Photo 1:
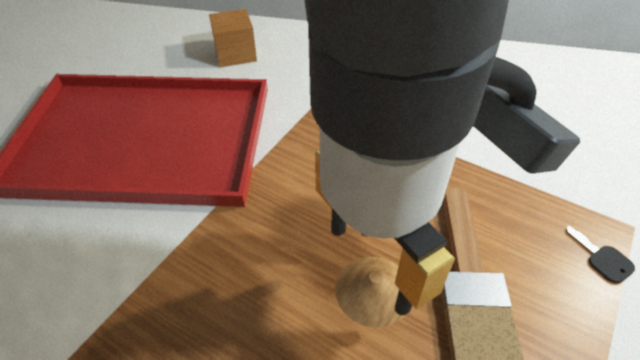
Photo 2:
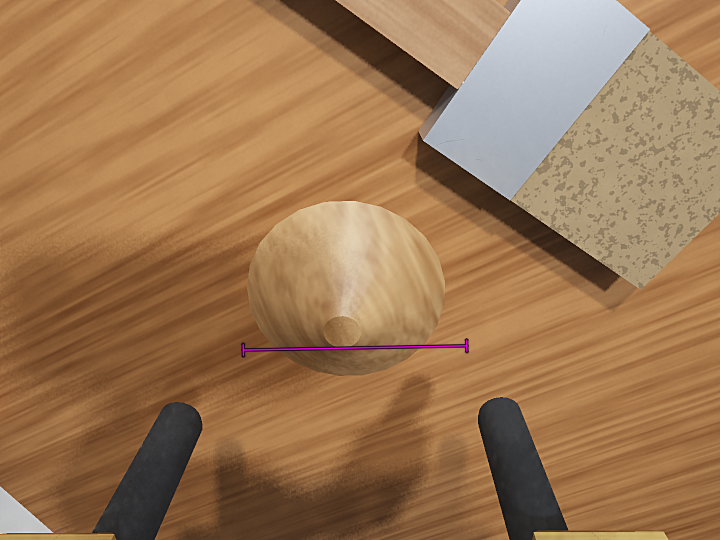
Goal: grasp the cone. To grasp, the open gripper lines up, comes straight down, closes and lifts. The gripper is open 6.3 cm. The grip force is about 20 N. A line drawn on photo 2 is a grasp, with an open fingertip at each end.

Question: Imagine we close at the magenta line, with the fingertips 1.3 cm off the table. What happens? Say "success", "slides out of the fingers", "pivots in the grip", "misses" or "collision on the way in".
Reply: slides out of the fingers

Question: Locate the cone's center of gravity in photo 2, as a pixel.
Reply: [344, 305]
